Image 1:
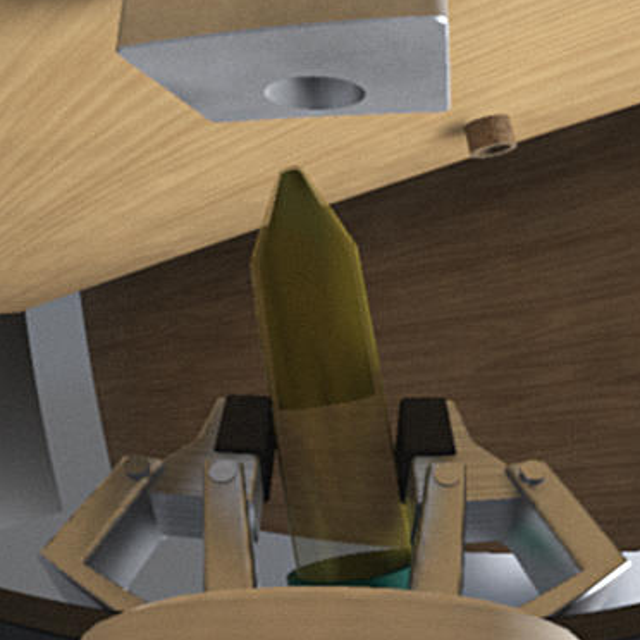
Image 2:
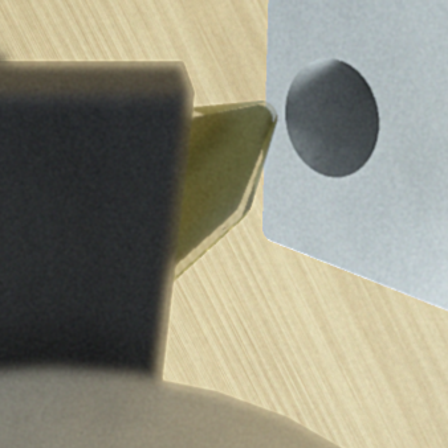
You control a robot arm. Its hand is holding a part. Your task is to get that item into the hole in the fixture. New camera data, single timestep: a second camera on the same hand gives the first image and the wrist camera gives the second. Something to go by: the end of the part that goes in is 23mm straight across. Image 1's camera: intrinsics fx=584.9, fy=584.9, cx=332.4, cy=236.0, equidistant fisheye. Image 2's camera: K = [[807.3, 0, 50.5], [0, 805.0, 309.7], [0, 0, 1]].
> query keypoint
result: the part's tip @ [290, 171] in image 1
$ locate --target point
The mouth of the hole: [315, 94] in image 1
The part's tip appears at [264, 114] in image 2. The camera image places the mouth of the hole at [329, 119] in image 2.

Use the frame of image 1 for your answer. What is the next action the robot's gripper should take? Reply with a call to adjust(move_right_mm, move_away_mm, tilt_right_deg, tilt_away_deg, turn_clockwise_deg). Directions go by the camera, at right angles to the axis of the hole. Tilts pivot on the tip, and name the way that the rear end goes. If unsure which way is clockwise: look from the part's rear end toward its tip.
adjust(5.1, -0.4, -9, 15, 0)
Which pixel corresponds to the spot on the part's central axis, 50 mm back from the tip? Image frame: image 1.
[325, 393]
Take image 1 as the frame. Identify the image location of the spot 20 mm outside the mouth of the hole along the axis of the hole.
[313, 178]
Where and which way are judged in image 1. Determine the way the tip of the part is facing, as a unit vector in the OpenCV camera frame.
[-0.16, -0.93, 0.34]
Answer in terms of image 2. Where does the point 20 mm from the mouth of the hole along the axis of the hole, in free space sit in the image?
[253, 142]
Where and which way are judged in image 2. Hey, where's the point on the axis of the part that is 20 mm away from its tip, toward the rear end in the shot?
[199, 168]
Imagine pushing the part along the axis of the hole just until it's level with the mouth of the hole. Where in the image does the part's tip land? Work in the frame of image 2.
[334, 94]
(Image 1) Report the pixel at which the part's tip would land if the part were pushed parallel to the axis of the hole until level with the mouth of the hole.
[293, 94]
